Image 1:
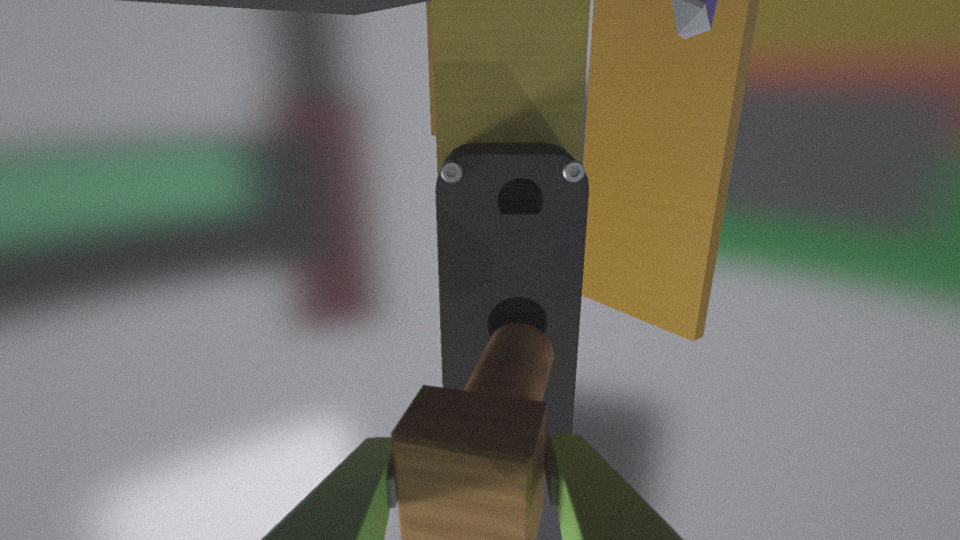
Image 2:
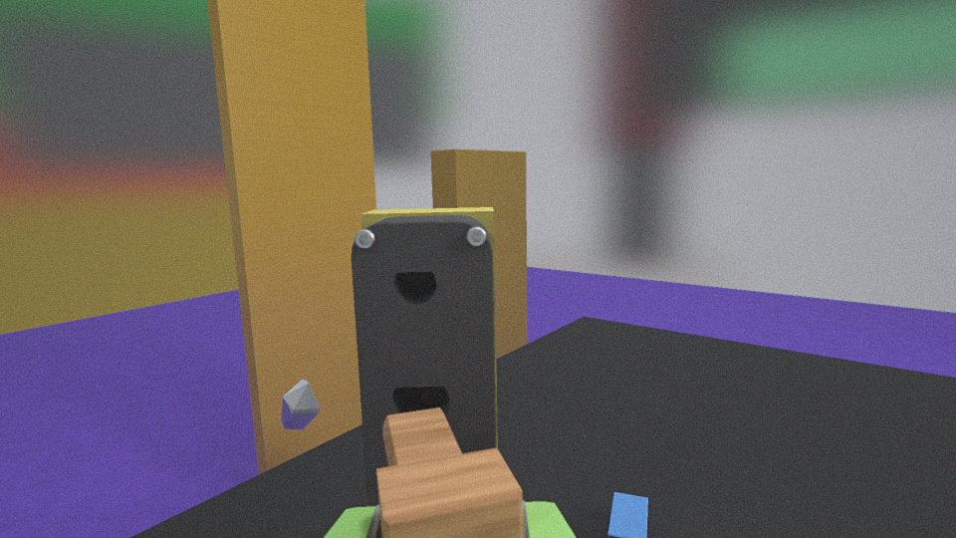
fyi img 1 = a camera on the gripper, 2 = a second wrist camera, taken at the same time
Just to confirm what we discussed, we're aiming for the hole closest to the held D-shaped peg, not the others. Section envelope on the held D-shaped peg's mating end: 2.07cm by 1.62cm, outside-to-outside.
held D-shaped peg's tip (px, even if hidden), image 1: (521, 351)
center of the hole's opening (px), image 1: (517, 324)
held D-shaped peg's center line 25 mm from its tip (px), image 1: (503, 396)
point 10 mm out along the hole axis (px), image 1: (519, 338)
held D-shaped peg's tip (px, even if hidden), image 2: (414, 427)
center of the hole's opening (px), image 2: (420, 402)
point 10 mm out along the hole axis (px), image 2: (417, 415)
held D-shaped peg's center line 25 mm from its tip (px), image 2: (427, 468)
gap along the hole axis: 18 mm
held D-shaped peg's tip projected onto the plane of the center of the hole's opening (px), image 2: (420, 402)
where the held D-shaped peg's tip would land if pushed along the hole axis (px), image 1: (517, 324)
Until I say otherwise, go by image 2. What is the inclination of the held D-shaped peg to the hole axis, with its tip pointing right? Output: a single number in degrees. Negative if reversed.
-15
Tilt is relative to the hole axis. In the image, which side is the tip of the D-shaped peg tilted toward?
Left
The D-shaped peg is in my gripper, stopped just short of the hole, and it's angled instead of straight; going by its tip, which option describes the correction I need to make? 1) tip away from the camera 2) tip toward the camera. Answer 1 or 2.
2
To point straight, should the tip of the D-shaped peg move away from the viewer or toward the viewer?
toward
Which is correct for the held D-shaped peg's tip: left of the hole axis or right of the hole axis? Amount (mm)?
0 mm
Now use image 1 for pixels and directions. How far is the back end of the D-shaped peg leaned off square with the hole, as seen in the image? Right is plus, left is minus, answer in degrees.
-15°
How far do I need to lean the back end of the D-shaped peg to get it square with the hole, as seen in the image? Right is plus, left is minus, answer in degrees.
15°
